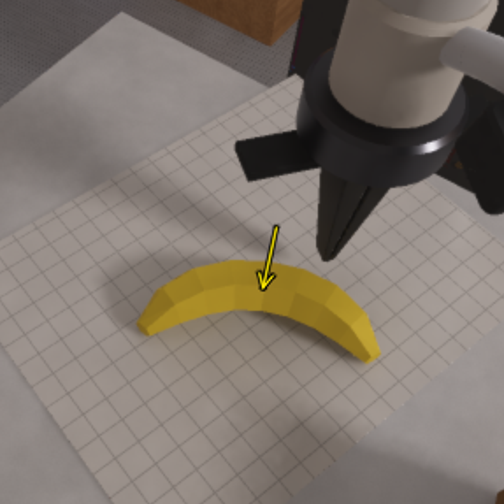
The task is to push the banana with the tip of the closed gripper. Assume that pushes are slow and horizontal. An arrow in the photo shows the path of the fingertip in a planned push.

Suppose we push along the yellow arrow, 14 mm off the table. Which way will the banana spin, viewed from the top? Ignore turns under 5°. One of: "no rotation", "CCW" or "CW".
no rotation

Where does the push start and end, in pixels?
From (276, 226) to (263, 287)
